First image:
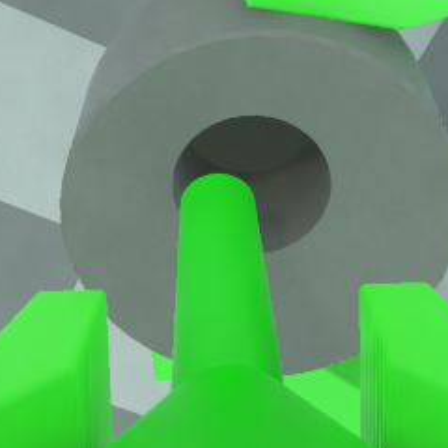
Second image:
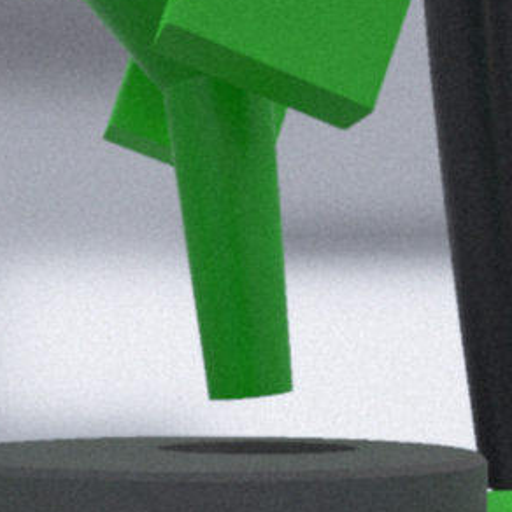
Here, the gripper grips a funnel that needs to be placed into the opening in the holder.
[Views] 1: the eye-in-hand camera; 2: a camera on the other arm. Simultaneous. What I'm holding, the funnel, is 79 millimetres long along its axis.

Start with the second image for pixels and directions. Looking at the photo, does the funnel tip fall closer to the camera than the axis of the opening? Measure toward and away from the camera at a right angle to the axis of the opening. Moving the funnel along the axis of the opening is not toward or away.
No

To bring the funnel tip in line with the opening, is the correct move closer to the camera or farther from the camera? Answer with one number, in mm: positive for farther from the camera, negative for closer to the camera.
-4.2

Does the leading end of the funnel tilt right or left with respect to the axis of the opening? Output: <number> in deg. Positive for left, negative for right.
-6.2

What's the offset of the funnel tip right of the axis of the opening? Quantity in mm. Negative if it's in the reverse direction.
-0.5

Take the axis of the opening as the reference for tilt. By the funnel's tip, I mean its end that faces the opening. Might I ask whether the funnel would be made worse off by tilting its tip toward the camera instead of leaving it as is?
No

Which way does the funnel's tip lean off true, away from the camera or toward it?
Away
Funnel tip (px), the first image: (217, 203)
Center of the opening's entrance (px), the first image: (251, 187)
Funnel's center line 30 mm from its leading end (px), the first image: (227, 390)
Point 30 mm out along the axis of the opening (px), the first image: (258, 333)
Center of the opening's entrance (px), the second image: (256, 447)
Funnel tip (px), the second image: (251, 395)
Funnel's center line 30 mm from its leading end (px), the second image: (219, 107)
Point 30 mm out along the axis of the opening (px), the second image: (256, 149)
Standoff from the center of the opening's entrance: 5.2 mm
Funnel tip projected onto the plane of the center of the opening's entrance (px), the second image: (251, 444)
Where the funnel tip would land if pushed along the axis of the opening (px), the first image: (218, 183)
